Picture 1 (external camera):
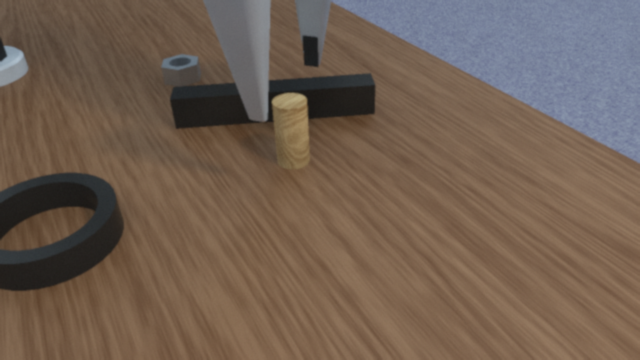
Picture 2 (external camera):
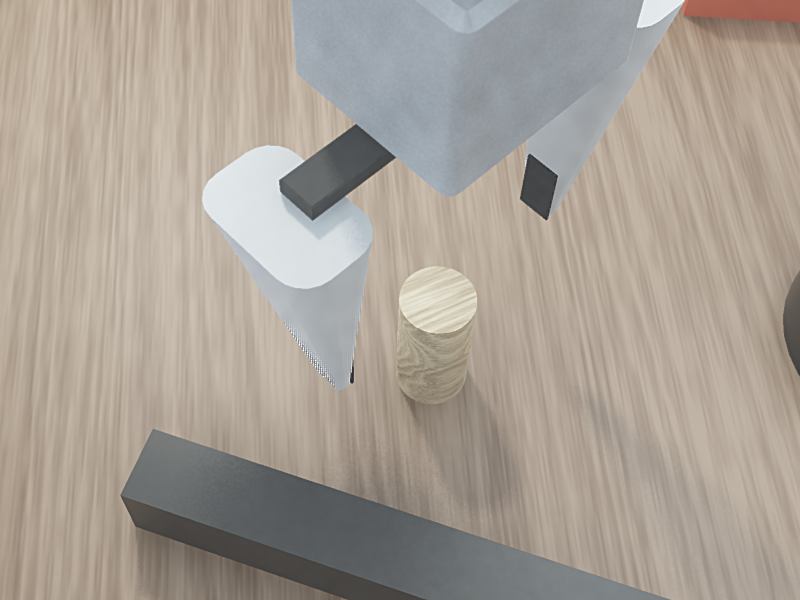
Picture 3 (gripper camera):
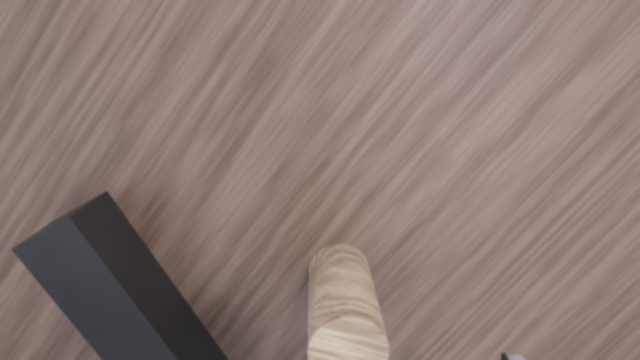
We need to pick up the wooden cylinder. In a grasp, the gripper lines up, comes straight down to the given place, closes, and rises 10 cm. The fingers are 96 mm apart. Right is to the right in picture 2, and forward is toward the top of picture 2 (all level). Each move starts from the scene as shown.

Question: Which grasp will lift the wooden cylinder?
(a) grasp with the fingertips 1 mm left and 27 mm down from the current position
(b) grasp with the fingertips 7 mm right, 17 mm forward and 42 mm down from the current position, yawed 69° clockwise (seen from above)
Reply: (a)

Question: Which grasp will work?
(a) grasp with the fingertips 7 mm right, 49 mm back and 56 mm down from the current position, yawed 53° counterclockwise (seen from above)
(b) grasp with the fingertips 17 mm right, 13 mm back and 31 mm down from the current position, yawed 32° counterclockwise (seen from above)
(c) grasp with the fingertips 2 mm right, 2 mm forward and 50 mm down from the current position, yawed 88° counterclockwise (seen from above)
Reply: (c)

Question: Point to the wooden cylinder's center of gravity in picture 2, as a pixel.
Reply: (434, 337)

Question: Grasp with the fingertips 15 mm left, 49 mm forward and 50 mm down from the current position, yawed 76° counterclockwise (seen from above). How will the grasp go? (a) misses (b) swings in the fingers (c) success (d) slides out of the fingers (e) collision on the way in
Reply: e

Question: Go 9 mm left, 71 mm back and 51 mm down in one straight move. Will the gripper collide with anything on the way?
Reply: Yes.

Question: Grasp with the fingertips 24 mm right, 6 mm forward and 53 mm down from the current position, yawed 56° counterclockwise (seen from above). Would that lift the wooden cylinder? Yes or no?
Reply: No

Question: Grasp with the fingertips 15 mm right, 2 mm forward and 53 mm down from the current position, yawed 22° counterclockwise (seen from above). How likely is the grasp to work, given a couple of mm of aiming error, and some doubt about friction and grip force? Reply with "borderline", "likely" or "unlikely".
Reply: borderline

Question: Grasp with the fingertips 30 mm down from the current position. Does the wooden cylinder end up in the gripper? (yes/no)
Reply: yes

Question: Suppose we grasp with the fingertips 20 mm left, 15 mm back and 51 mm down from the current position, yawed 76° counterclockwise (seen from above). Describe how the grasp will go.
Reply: A finger catches its edge, and pushes it aside.

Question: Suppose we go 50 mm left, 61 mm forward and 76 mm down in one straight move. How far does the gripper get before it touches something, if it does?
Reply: About 96 mm
